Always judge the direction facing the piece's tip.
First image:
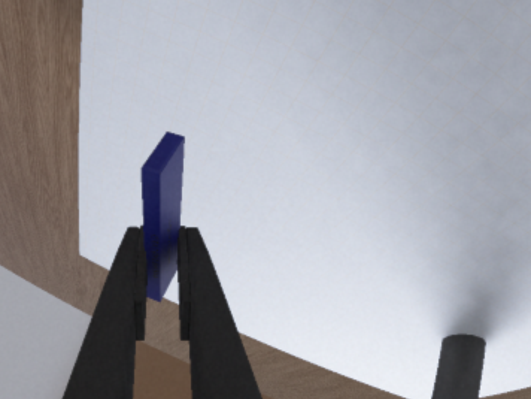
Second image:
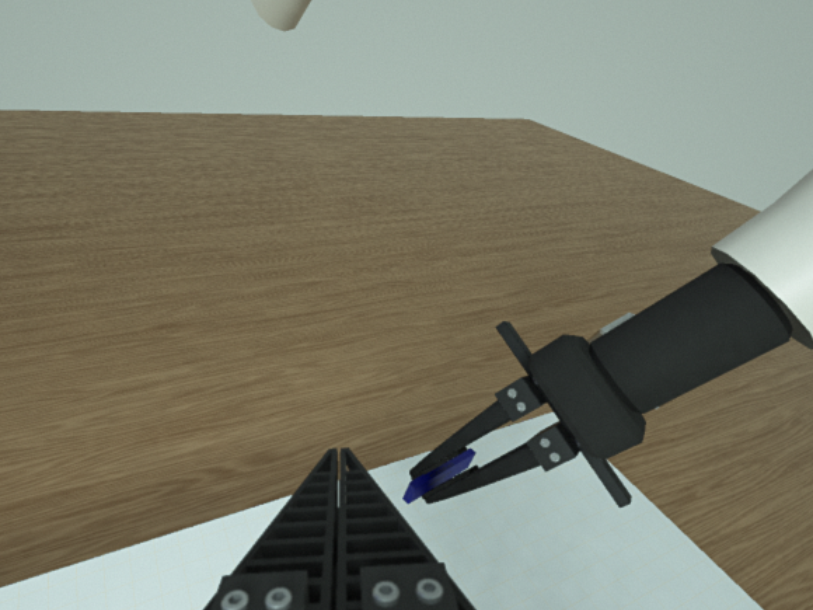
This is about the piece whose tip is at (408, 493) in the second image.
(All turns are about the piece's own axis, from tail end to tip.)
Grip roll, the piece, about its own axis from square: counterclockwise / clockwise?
counterclockwise
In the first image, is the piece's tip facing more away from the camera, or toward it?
away
